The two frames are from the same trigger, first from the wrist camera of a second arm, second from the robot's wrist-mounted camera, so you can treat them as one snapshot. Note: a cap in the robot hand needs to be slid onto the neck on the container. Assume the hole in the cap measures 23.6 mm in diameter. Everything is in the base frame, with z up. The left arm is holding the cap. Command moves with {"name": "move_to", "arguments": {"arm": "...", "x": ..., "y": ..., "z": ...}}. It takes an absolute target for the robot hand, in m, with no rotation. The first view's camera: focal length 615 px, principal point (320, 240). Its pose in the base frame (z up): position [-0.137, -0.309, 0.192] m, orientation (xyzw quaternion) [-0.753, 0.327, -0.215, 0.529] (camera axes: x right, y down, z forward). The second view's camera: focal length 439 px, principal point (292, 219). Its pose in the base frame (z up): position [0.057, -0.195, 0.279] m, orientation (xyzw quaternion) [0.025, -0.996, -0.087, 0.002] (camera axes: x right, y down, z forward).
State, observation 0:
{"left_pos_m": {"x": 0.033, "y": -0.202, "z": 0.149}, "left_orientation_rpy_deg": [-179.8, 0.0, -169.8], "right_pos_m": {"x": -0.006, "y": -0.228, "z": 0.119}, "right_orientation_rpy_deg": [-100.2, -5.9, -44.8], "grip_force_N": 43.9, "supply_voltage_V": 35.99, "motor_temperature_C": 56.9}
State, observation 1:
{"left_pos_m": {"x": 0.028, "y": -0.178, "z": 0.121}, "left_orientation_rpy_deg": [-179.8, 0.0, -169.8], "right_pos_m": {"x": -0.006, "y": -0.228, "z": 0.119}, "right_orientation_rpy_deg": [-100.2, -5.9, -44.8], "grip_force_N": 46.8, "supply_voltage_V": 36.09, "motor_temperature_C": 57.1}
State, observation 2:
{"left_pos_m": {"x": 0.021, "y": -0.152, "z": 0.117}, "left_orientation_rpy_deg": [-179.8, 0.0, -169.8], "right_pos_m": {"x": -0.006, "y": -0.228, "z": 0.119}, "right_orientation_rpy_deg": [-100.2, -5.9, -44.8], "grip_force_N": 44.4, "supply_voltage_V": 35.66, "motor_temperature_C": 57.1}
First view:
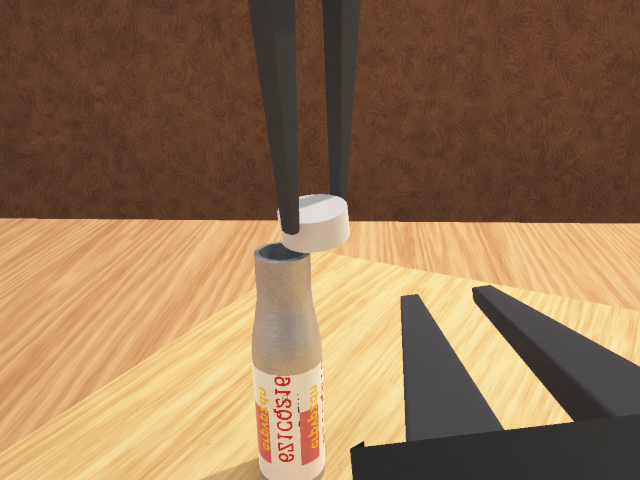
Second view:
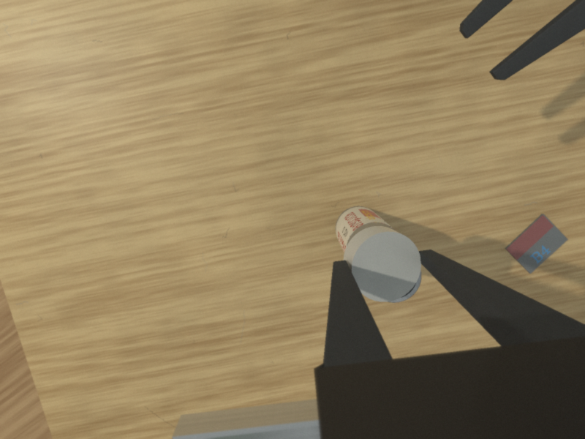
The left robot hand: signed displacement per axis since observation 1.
{"x": -0.007, "y": 0.026, "z": -0.004}
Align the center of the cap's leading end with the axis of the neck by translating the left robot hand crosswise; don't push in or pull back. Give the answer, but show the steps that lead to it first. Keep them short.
Now at {"x": 0.021, "y": -0.152, "z": 0.117}
Move by {"x": -0.010, "y": 0.009, "z": 0.000}
x: 0.021 - 0.010 = 0.011
y: -0.152 + 0.009 = -0.143
z: 0.117 + 0.000 = 0.117
So: {"name": "move_to", "arguments": {"arm": "left", "x": 0.011, "y": -0.143, "z": 0.117}}
